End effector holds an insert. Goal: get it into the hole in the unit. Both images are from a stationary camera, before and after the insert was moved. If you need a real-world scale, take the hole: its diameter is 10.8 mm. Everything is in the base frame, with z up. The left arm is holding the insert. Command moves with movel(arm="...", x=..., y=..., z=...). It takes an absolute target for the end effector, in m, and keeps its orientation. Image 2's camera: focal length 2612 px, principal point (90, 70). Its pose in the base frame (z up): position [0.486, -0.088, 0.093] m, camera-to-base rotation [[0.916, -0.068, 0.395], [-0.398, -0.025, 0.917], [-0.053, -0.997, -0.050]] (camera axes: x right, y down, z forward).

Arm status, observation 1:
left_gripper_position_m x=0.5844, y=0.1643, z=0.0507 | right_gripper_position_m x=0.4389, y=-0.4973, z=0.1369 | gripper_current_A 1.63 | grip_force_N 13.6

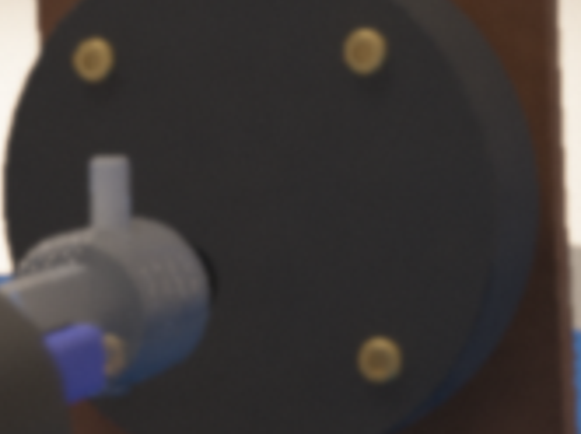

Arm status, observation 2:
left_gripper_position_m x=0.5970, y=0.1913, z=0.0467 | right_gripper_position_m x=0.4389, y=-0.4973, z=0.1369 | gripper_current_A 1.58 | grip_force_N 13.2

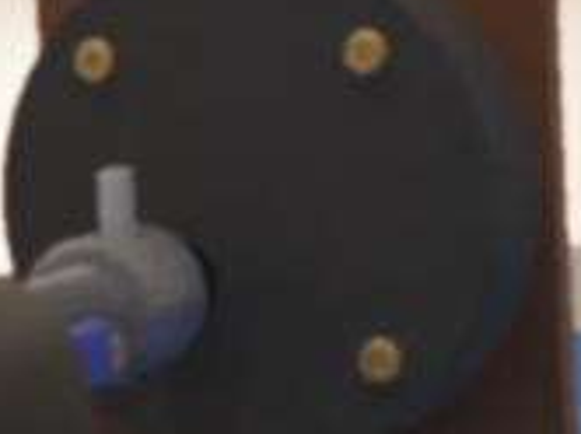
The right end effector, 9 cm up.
movel(arm="right", x=0.4389, y=-0.4973, z=0.2269)
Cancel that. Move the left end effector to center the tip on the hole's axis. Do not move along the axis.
movel(arm="left", x=0.5970, y=0.1913, z=0.0467)
